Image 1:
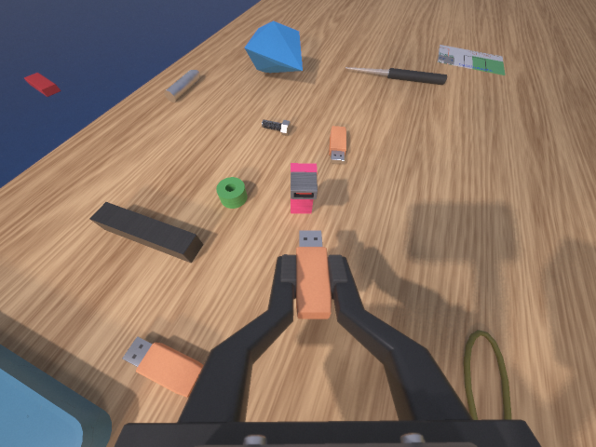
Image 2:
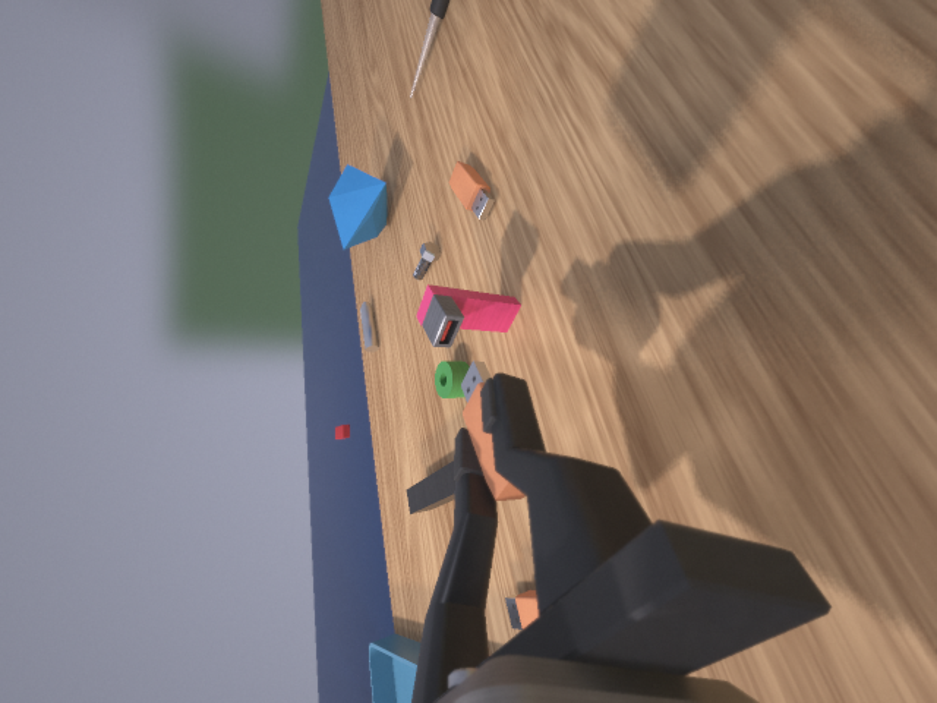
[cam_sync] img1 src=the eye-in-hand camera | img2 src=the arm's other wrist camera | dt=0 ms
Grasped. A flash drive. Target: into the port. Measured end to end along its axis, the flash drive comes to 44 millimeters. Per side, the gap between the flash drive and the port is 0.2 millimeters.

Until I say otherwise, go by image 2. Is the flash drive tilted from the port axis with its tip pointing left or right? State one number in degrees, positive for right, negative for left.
5
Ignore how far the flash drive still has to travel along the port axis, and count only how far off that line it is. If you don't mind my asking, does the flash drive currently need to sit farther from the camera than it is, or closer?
farther
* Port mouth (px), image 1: (303, 195)
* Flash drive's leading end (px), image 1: (310, 232)
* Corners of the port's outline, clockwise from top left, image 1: (293, 192), (314, 192), (313, 197), (293, 197)
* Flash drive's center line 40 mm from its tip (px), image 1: (313, 307)
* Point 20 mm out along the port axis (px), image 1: (304, 223)
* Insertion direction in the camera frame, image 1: [0.00, -0.86, 0.51]
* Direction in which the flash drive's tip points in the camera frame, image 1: [-0.01, -0.79, 0.62]
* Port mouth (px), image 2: (448, 332)
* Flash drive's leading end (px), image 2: (472, 373)
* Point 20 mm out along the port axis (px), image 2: (467, 365)
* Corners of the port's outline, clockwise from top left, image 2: (448, 319), (459, 320), (448, 344), (438, 343)
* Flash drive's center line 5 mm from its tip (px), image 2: (476, 383)
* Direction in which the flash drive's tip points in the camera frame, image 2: [-0.28, -0.64, 0.72]
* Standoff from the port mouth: 27.5 mm
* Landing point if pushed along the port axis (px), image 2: (444, 326)
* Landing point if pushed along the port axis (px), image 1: (308, 192)
